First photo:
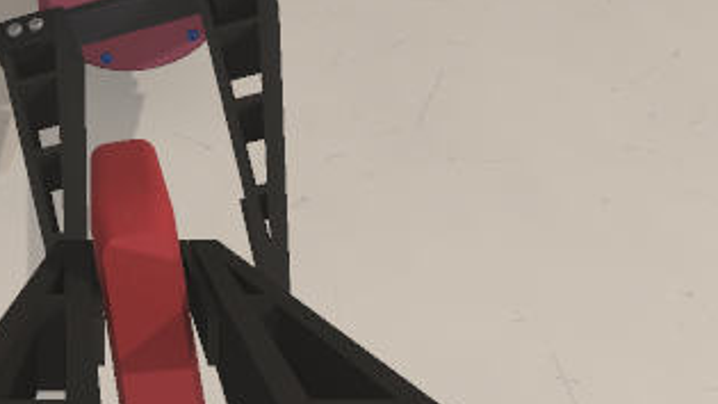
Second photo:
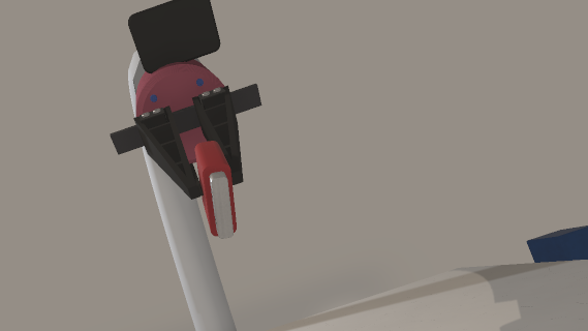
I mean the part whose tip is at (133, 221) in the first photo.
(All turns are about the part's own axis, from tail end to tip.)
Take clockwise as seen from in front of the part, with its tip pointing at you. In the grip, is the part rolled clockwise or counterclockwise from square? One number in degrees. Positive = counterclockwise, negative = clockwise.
-9

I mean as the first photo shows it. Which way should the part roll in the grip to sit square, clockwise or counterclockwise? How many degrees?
9° clockwise

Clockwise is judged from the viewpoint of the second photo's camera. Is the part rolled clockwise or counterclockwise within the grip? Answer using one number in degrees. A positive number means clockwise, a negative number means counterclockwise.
+9

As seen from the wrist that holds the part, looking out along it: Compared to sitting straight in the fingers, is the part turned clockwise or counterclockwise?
counterclockwise
